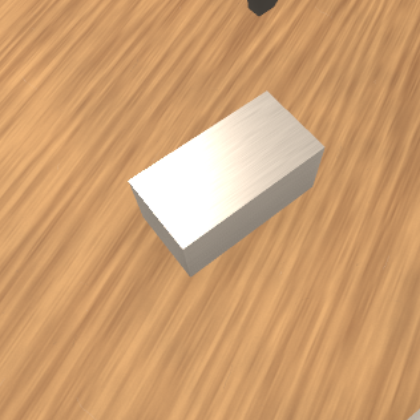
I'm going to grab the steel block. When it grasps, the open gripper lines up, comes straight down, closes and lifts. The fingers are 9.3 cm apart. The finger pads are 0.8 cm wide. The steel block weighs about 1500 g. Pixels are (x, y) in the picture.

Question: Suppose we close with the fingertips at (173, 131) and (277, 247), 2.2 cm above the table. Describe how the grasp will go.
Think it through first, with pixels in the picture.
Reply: Way in: clear.
The fingers overlap it by 2.2 cm from their tips.
Width at the pads: 4.6 cm
Once gripped, the pads press on it head-on.
Weight: about 1500 g
Center of mass: (228, 184), 0.3 cm horizontally from the middle of where it's gripped
The pads can hold that.
Answer: It's held firmly, and lifts cleanly.
